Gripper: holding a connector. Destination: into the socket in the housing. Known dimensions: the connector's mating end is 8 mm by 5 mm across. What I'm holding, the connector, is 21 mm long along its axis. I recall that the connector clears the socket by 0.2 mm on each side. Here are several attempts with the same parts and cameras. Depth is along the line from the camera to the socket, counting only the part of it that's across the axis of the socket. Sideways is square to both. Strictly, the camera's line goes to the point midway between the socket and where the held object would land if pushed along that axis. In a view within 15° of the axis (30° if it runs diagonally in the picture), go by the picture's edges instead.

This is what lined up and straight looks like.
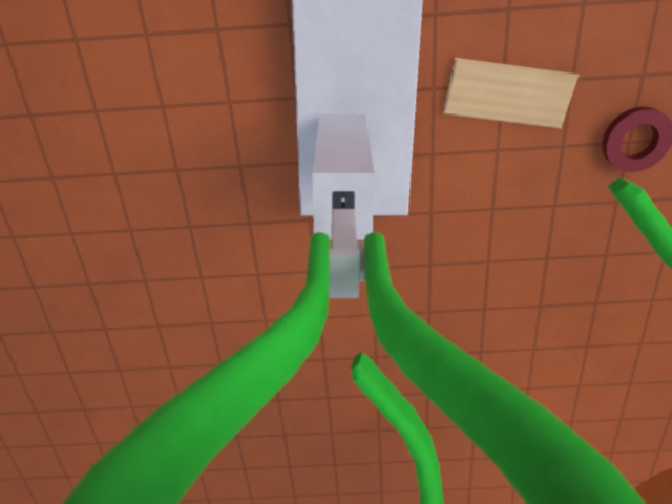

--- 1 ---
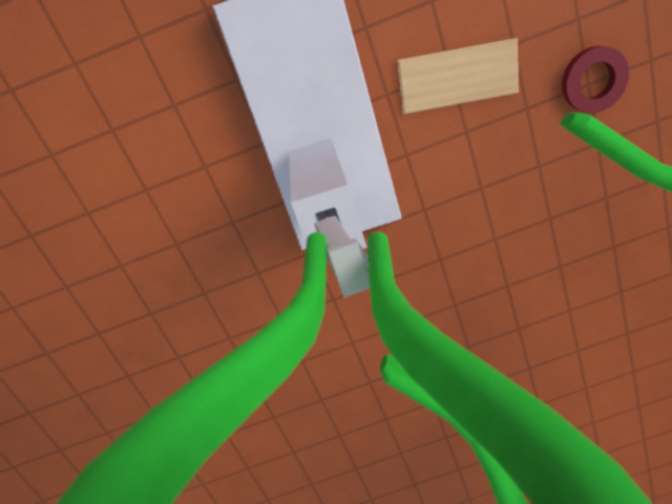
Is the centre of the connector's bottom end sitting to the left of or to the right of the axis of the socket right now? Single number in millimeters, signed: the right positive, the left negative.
-0.5
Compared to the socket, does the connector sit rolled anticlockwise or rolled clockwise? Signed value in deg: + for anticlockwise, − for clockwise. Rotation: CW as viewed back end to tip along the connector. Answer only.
0
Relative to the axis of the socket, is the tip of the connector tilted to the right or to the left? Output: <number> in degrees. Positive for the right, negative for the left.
-7
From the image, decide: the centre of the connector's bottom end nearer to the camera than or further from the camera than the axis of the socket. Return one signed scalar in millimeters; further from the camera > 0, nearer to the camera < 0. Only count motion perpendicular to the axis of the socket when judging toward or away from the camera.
-2.6
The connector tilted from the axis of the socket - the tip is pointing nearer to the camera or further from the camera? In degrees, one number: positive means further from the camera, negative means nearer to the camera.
+4
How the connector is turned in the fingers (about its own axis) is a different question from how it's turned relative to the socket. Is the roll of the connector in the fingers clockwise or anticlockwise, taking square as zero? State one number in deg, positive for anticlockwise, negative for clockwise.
+17
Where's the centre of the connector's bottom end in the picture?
(329, 235)
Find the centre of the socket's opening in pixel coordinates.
(329, 225)
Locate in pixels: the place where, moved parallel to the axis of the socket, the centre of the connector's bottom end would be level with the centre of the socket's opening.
(325, 216)

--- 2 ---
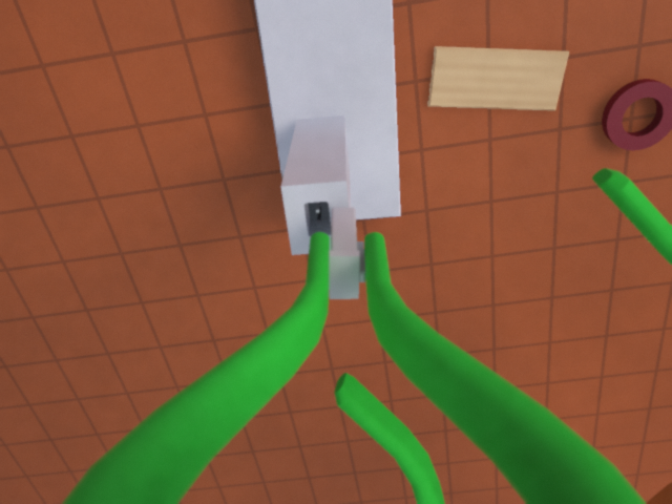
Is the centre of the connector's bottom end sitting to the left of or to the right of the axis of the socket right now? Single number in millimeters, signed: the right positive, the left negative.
+5.5
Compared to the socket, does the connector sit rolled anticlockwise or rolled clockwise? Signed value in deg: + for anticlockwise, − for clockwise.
-5
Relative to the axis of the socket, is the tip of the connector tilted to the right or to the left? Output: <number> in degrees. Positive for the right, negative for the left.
0
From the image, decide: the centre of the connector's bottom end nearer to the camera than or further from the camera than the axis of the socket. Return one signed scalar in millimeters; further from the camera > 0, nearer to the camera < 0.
+0.1
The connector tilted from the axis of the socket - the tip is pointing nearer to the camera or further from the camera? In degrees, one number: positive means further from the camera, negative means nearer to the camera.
-1
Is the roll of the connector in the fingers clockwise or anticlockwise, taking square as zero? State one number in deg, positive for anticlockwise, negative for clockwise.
0
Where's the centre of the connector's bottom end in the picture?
(343, 223)
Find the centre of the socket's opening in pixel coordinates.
(318, 219)
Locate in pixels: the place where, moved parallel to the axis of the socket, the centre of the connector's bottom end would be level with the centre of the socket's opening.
(343, 220)

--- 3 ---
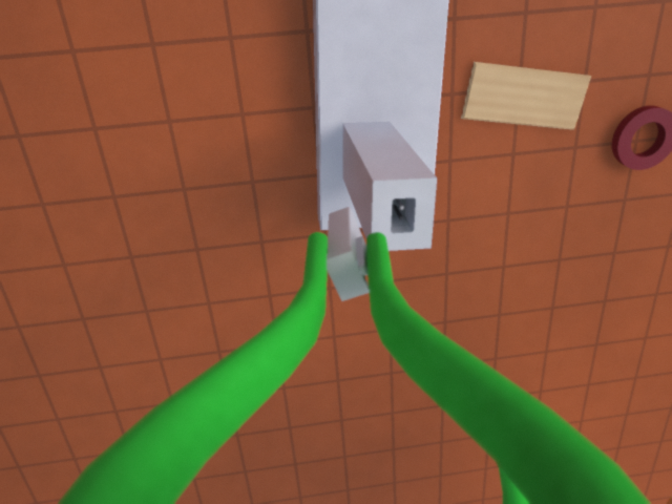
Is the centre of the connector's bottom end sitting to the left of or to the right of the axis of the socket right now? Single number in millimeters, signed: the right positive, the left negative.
-12.3
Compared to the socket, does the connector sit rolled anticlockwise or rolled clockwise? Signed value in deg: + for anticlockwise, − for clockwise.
+21
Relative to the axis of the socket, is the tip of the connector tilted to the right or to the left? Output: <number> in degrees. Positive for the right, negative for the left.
+7
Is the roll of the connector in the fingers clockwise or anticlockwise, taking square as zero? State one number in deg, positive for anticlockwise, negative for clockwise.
+21
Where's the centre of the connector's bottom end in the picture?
(345, 225)
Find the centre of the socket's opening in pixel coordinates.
(403, 215)
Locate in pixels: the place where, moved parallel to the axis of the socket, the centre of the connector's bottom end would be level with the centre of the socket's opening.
(345, 224)

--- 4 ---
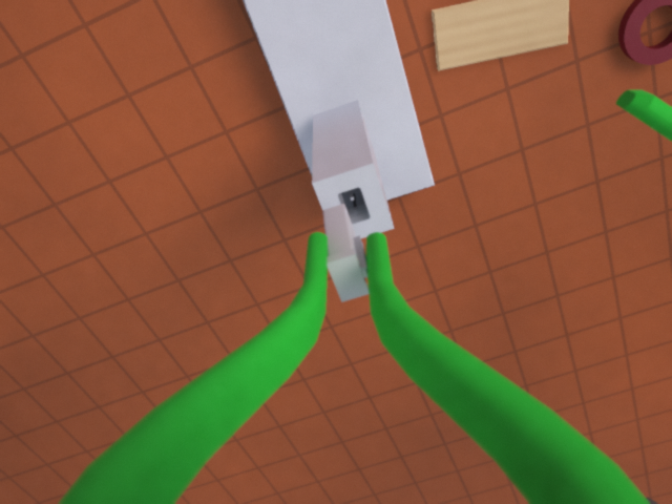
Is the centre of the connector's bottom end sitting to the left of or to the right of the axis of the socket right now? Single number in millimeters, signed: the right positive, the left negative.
-3.7
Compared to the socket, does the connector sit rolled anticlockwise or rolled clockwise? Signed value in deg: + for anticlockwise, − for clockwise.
-1
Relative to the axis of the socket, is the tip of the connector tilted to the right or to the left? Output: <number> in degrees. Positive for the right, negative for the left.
-2
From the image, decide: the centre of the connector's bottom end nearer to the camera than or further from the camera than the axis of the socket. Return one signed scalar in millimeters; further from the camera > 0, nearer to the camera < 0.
+0.8
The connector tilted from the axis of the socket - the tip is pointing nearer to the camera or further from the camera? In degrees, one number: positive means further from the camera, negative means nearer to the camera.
-2
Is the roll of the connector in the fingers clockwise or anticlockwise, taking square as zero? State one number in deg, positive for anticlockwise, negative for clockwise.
+18
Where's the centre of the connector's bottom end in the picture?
(338, 221)
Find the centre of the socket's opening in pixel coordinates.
(354, 206)
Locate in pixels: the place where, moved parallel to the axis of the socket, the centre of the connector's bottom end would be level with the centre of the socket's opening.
(338, 211)

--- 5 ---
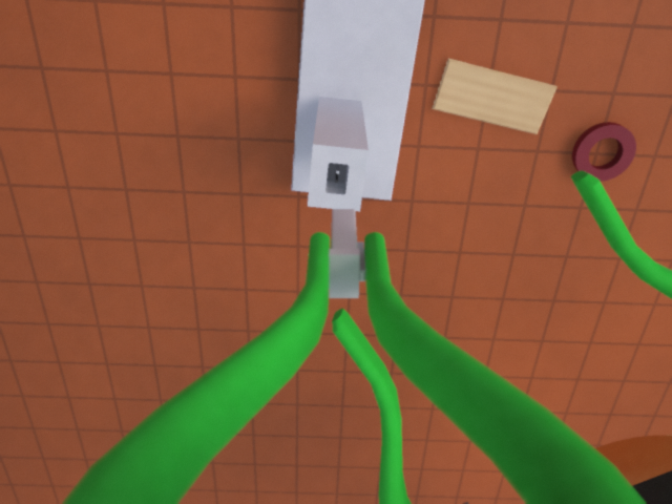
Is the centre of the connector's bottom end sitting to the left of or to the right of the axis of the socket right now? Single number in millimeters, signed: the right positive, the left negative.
+1.5
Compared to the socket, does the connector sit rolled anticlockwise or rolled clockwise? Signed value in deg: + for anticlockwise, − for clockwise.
+6
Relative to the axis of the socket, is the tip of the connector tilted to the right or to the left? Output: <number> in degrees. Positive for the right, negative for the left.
0
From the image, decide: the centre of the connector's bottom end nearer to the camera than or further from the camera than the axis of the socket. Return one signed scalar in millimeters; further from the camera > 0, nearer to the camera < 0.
+1.0
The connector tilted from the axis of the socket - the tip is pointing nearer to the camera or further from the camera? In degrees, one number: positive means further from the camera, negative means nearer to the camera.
0
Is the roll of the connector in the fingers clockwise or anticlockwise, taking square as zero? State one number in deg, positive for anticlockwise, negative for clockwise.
0
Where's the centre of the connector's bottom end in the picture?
(343, 225)
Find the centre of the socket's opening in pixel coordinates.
(337, 179)
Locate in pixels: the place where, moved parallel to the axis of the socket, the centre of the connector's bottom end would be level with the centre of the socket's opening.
(343, 182)

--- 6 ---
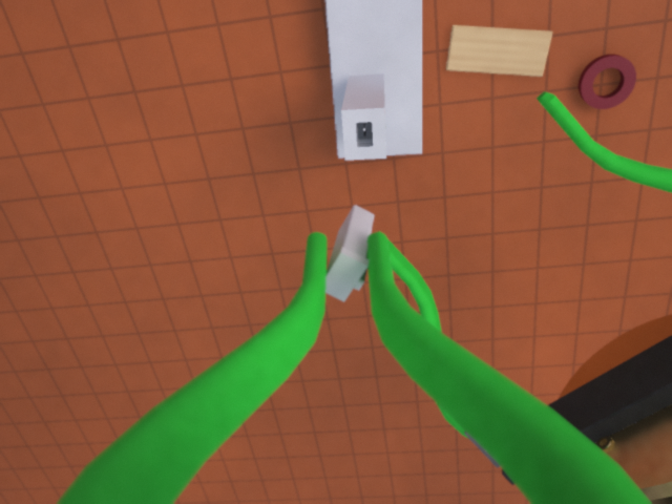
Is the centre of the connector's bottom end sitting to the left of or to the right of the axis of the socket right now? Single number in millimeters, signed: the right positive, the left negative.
-0.3
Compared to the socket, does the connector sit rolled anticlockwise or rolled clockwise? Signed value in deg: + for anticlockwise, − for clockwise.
-31
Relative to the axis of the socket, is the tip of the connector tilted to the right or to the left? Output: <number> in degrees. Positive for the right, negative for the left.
+5
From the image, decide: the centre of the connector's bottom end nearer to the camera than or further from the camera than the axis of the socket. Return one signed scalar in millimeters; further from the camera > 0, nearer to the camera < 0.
-2.4
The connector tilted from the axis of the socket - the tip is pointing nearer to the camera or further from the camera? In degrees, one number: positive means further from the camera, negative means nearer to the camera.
-1
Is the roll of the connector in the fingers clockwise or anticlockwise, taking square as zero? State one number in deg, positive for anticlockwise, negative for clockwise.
-27
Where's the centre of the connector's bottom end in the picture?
(356, 223)
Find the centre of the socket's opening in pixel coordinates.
(364, 134)
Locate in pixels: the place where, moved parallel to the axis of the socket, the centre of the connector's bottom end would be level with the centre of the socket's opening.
(364, 127)

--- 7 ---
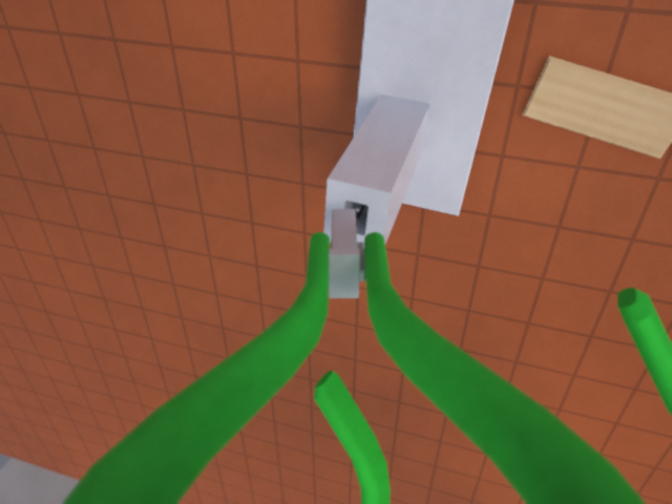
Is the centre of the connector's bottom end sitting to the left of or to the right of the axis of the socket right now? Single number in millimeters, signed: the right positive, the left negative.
-1.6
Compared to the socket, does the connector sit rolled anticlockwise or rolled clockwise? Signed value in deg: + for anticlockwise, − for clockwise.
+6
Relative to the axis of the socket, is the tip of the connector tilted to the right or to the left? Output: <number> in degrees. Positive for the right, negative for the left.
-13
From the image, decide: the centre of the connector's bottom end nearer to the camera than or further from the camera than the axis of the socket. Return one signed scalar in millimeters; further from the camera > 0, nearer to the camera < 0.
+1.0
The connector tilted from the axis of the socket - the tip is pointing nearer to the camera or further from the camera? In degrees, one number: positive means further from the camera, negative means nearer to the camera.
+14
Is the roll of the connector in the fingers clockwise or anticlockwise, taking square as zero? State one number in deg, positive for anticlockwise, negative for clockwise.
0
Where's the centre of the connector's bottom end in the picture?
(343, 225)
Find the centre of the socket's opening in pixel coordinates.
(355, 218)
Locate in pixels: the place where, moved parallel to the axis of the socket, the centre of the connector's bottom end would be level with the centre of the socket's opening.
(347, 218)
